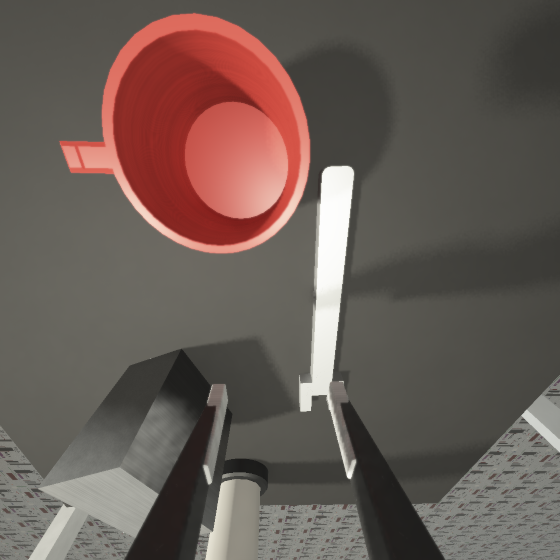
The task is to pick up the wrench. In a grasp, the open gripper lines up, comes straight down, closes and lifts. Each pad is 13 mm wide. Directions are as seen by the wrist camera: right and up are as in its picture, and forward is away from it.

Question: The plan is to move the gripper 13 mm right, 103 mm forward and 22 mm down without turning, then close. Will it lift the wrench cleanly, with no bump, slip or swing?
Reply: No

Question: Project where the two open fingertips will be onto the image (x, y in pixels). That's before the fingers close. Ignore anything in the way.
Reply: (262, 361) and (318, 360)

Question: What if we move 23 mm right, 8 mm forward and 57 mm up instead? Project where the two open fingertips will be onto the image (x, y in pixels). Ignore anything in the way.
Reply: (266, 295) and (361, 295)

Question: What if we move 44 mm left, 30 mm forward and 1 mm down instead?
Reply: (177, 372) and (260, 370)

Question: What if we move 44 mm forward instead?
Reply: (240, 363) and (316, 361)

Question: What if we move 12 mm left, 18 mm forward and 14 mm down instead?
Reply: (215, 398) and (304, 396)

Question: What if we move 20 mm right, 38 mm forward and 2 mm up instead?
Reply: (264, 363) and (342, 362)

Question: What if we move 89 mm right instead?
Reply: (376, 392) and (475, 389)

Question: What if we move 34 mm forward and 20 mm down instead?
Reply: (238, 394) and (318, 392)
